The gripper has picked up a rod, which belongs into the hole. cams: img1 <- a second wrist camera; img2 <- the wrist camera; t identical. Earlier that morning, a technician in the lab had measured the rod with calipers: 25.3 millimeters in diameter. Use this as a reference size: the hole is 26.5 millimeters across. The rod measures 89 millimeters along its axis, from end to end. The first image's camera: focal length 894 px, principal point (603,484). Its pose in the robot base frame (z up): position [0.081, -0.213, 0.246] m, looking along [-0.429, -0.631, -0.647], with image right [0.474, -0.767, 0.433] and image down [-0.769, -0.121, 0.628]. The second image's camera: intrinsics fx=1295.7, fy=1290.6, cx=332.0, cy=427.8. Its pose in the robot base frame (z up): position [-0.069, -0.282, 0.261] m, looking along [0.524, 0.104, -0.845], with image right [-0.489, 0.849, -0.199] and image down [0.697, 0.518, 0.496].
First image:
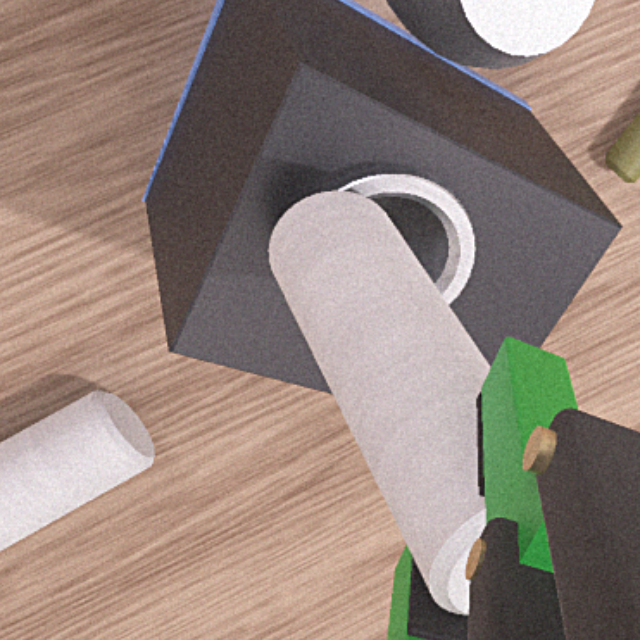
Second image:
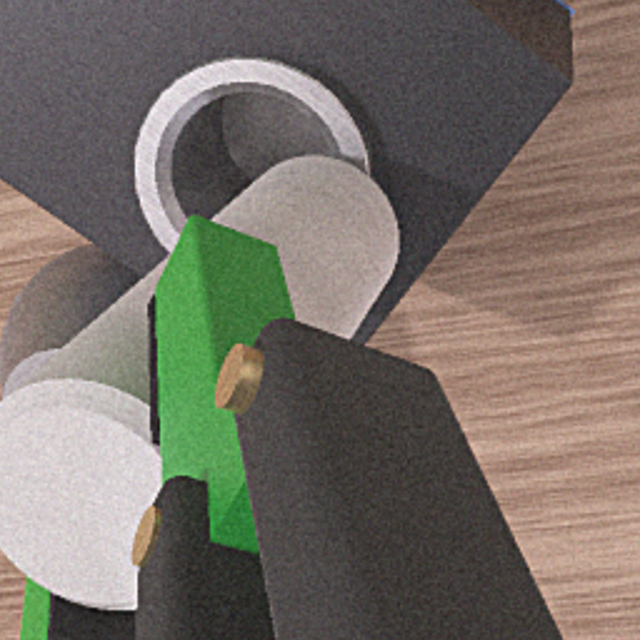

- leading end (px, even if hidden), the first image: (331,245)
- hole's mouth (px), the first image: (390,259)
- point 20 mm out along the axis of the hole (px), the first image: (415,312)
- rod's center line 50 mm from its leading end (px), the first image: (420,397)
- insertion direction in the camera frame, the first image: [-0.39, -0.68, 0.62]
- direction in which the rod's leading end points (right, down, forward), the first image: [-0.47, -0.67, 0.58]
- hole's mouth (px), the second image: (249,180)
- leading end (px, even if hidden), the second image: (321,233)
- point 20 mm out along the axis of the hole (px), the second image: (219,219)
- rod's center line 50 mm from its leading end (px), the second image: (217,353)
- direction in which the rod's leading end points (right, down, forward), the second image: [0.25, -0.43, 0.87]
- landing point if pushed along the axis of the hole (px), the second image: (324,228)
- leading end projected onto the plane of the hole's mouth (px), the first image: (328,239)

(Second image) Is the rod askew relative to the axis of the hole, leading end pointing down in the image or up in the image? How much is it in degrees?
down, 0.7 deg

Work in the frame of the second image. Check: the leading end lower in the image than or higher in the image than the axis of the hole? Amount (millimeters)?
lower, 7.1 mm

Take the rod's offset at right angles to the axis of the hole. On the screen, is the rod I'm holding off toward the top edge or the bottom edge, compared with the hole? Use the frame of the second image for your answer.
bottom

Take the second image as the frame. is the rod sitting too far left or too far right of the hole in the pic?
too far right

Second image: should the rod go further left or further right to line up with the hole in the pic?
further left

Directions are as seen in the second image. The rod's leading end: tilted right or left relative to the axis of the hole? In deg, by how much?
right, 5.2 deg

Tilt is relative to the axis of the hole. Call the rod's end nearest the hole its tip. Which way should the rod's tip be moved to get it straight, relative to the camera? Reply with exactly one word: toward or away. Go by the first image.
away

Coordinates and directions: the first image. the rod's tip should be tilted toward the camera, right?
no
